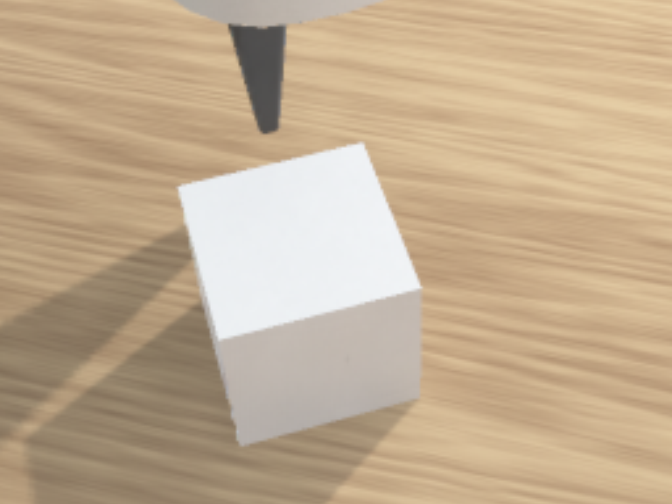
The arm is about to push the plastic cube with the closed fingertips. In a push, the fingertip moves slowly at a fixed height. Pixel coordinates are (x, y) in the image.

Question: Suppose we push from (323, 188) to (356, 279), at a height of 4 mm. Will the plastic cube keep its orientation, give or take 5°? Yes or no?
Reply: No
